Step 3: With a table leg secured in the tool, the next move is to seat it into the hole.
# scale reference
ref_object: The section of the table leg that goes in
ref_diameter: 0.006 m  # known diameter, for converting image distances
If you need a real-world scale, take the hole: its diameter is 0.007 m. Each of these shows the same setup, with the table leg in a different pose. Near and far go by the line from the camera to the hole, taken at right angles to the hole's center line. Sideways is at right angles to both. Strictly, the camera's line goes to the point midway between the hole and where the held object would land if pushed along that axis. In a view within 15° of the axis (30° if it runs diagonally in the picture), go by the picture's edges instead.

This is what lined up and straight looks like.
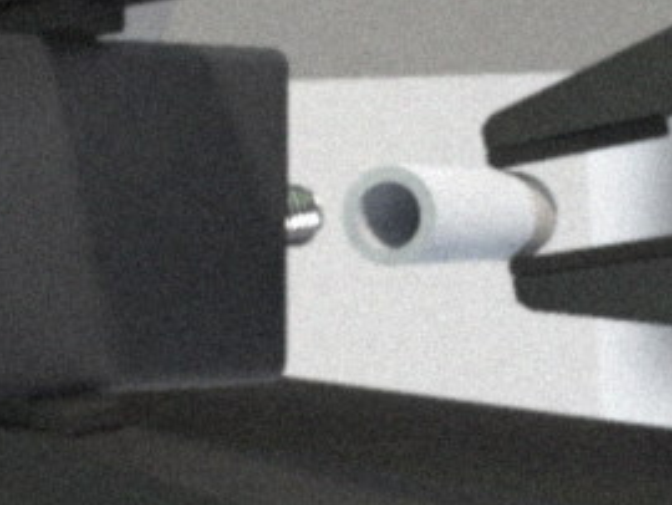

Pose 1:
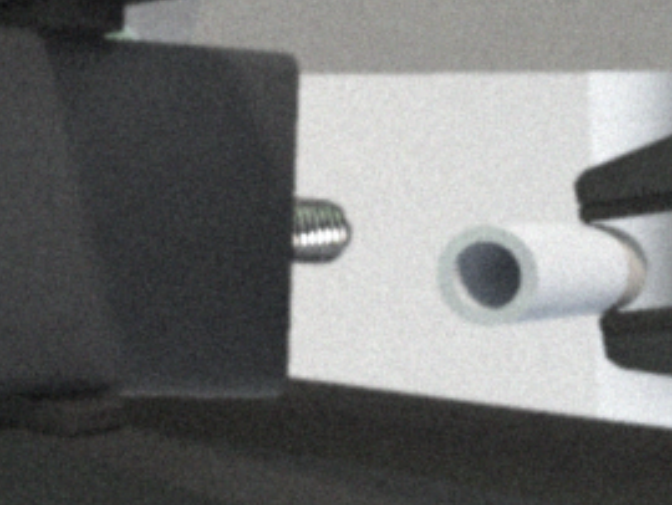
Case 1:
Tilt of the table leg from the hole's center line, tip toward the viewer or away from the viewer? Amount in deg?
Toward, 5°
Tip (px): [326, 232]
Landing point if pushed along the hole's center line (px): [460, 230]

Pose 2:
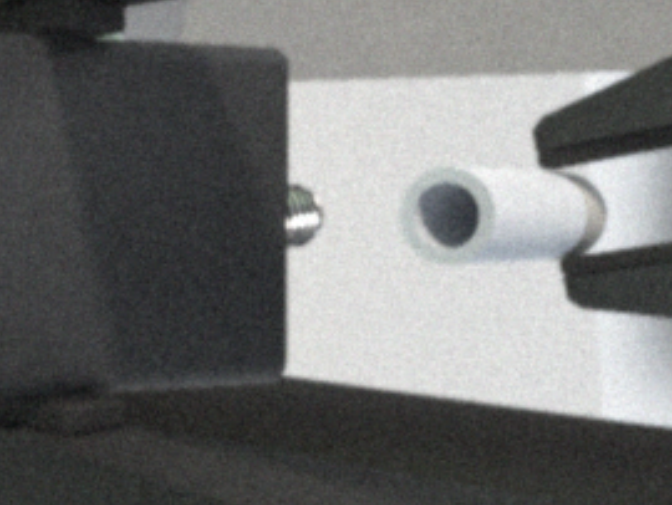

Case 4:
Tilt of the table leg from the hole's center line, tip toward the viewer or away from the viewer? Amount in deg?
0°
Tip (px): [296, 215]
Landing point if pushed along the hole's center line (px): [428, 215]

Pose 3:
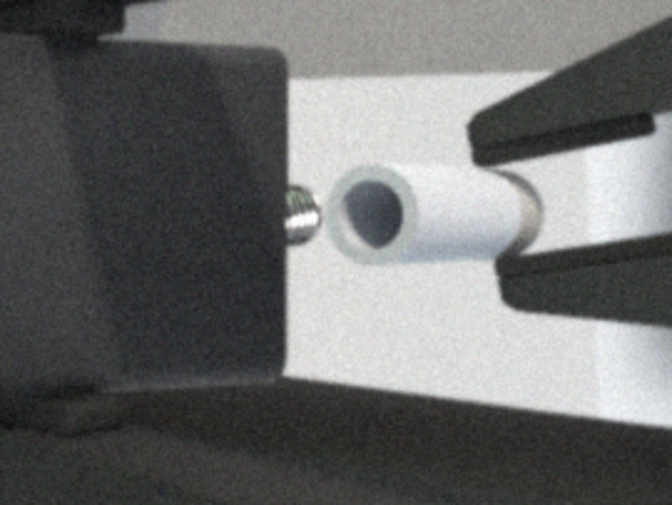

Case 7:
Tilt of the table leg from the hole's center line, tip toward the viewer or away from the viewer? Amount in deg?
0°
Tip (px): [296, 215]
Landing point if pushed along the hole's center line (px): [370, 215]

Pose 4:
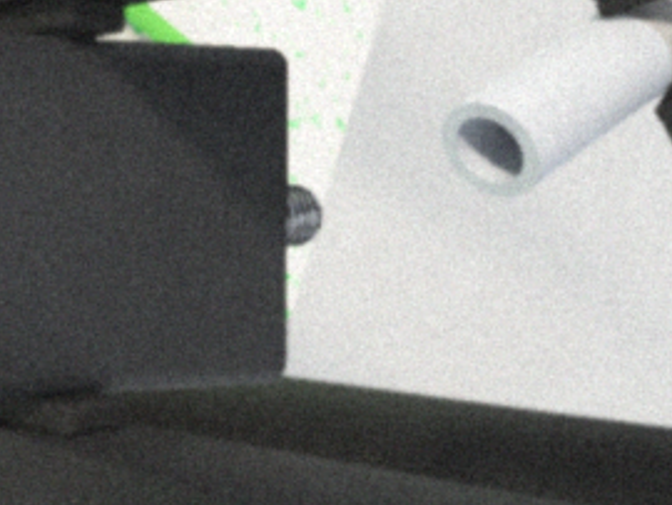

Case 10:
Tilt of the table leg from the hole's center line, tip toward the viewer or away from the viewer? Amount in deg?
Away, 26°
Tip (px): [296, 215]
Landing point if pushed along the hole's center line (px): [437, 121]
